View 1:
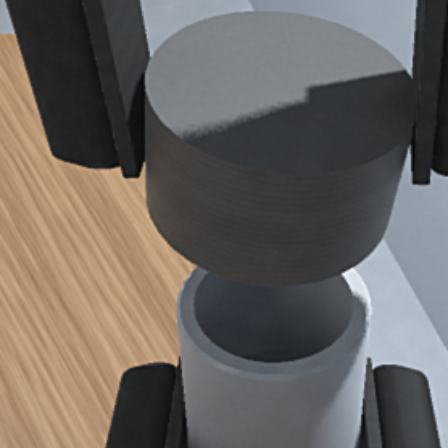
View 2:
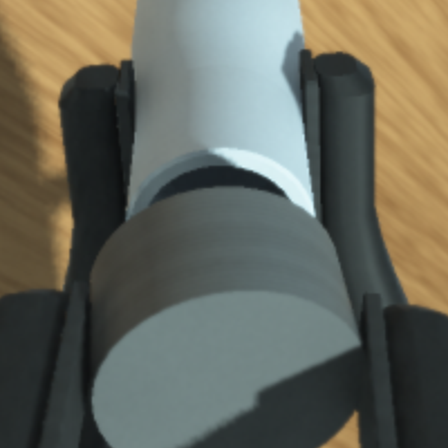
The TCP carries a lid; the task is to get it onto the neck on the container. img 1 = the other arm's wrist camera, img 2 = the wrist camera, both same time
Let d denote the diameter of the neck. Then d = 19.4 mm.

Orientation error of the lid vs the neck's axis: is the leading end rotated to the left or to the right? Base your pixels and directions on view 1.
left
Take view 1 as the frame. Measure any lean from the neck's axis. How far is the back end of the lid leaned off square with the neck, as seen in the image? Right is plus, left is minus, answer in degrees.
6°
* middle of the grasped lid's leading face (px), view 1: (268, 194)
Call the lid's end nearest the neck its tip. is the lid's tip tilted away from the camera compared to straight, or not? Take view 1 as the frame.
yes
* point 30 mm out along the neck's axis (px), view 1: (273, 29)
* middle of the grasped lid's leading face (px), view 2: (214, 281)
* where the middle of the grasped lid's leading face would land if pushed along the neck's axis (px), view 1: (269, 281)
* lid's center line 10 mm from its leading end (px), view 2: (227, 364)
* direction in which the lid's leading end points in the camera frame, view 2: [-0.15, -0.55, 0.82]
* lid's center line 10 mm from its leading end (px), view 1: (279, 111)
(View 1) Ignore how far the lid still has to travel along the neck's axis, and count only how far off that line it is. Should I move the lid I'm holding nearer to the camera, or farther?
I should move it nearer.
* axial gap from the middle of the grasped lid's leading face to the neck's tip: 11.3 mm
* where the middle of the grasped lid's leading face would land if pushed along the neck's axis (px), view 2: (214, 209)
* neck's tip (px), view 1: (273, 300)
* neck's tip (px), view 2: (220, 230)
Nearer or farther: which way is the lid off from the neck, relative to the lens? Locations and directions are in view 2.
Nearer
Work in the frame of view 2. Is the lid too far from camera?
No
